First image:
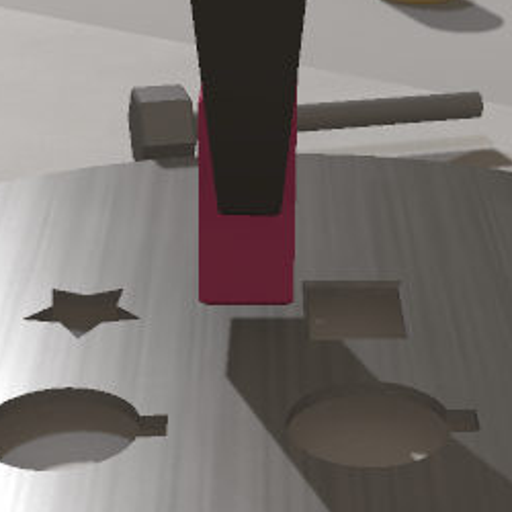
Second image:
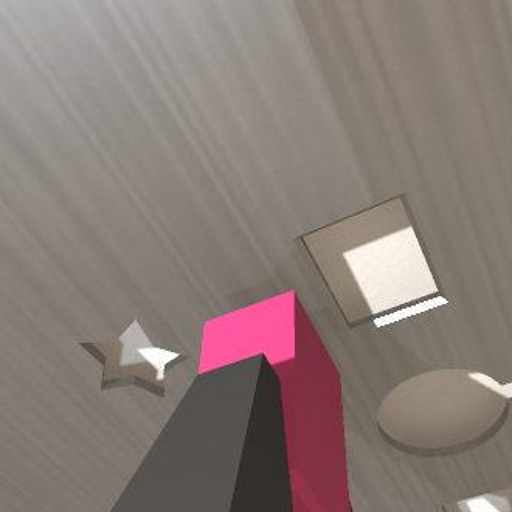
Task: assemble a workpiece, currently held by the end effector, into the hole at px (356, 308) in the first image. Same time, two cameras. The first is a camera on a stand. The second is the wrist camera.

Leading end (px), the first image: (248, 282)
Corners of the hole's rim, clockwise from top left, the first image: (307, 282), (398, 282), (407, 336), (310, 337)
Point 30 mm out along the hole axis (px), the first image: (363, 99)
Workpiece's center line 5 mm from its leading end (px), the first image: (248, 247)
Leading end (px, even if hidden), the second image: (275, 344)
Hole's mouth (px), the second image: (373, 271)
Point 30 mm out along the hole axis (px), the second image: (399, 460)
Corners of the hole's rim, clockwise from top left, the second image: (300, 241), (400, 200), (441, 299), (350, 332)
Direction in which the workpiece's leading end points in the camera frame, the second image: [0.00, -0.73, 0.68]
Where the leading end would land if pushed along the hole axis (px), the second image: (275, 319)
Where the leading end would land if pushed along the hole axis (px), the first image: (248, 315)

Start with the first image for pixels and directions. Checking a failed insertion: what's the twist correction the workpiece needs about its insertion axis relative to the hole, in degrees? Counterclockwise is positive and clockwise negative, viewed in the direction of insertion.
1.6°

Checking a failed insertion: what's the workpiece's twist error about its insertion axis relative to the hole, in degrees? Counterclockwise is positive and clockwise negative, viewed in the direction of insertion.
-1.6°

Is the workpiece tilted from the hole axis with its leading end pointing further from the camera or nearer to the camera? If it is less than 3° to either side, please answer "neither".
neither

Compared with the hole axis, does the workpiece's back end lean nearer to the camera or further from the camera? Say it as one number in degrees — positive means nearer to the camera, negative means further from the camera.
0.0

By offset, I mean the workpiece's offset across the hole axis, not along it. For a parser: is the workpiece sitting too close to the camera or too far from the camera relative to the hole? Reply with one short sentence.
It is too close to the camera.

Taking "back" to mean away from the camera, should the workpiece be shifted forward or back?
back
